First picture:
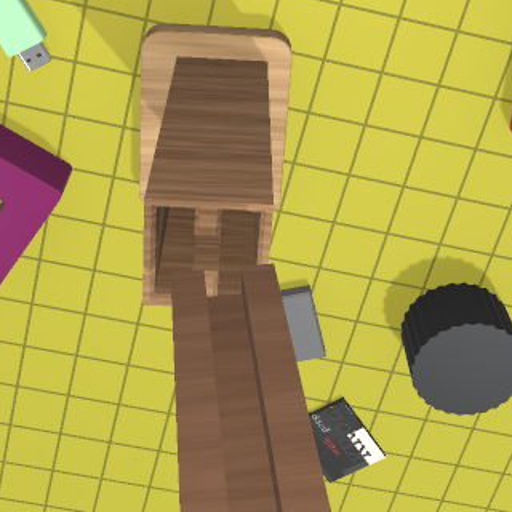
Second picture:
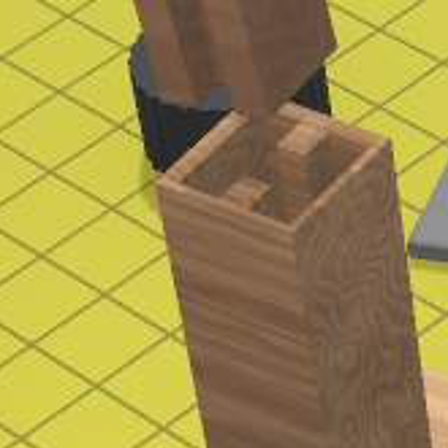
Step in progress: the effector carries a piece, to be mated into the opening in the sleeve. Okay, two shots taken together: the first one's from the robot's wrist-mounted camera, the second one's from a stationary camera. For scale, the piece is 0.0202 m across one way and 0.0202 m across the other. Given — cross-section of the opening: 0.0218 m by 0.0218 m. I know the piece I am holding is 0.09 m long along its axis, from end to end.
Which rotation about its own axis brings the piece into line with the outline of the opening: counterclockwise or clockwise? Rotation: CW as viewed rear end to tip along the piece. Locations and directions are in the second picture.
clockwise
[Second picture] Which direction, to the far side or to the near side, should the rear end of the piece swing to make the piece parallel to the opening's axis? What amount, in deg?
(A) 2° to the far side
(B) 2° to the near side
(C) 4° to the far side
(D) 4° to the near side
D
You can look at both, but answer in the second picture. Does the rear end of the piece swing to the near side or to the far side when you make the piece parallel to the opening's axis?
near side
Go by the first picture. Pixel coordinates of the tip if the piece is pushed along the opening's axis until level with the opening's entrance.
(225, 268)
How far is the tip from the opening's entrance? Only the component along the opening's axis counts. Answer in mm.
12.3 mm
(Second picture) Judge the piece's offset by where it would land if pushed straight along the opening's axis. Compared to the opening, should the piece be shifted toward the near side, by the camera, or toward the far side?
Toward the near side, 5.1 mm.
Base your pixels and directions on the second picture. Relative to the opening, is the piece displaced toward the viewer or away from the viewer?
Away from the viewer
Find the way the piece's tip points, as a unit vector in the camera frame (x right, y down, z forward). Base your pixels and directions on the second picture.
[0.17, 0.72, 0.67]
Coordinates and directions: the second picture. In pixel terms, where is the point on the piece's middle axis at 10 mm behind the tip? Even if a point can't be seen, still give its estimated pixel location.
(237, 25)
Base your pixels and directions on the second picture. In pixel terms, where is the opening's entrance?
(273, 160)
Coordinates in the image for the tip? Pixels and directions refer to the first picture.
(223, 306)
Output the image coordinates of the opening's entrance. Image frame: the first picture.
(206, 256)
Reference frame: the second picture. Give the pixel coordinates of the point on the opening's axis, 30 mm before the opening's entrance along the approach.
(247, 4)
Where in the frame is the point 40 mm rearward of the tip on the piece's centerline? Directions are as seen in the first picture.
(245, 476)
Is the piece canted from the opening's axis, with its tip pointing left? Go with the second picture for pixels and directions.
no
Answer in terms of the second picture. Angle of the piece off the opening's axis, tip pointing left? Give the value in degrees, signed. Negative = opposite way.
-5
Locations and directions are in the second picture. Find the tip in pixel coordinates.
(252, 79)
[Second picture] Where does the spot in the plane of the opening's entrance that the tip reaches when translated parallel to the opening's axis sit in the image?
(262, 142)
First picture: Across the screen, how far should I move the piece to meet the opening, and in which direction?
4.3 mm to the left
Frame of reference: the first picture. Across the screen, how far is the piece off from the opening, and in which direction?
4.3 mm to the right
